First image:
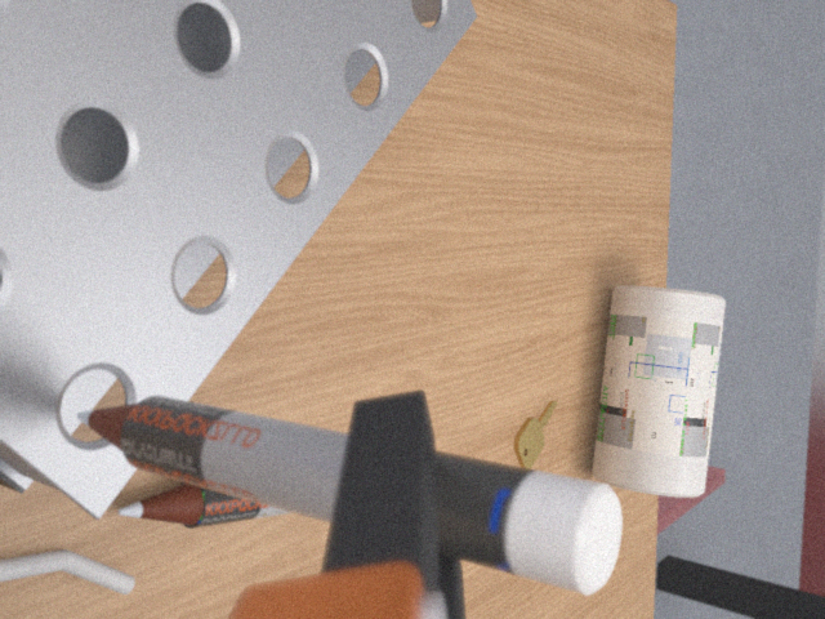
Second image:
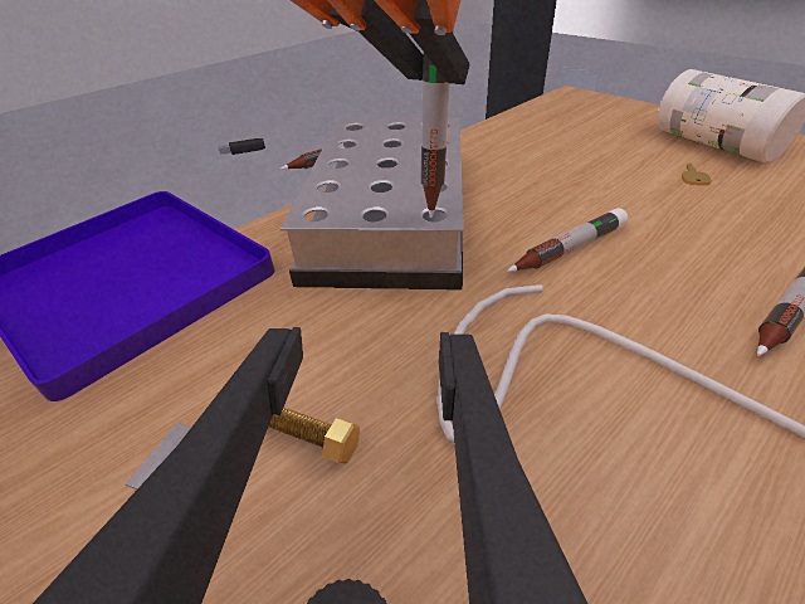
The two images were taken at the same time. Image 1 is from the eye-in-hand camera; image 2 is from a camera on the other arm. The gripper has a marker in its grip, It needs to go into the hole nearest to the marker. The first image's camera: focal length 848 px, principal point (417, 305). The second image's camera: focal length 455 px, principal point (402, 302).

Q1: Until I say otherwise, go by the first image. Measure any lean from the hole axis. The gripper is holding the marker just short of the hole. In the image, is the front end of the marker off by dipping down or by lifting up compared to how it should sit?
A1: down

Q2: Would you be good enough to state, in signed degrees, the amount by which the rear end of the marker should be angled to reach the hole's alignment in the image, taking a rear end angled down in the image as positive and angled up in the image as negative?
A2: +1.7°

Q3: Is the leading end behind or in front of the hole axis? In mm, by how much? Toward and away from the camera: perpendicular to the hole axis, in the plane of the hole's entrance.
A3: 3.6 mm in front

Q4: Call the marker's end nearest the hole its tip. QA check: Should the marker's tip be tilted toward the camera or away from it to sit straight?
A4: The tip should be tilted 3.1° away from the camera.

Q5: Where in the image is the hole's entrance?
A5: (97, 406)

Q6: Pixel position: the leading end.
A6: (79, 415)

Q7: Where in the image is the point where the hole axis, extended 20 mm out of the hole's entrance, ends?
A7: (151, 421)

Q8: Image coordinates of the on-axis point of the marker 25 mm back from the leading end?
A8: (154, 433)

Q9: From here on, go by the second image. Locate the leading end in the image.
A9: (431, 217)

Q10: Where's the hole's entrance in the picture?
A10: (434, 214)

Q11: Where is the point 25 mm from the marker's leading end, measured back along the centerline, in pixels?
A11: (432, 181)

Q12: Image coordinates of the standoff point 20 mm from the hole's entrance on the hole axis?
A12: (434, 186)

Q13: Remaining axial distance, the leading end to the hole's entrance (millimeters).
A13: 0.2 mm

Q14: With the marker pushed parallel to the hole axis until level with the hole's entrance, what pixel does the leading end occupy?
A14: (431, 217)

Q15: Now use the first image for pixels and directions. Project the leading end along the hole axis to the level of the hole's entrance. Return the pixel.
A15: (79, 415)

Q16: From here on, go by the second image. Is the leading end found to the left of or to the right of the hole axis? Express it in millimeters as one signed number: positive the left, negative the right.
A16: +2.3

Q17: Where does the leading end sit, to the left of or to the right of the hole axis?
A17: left
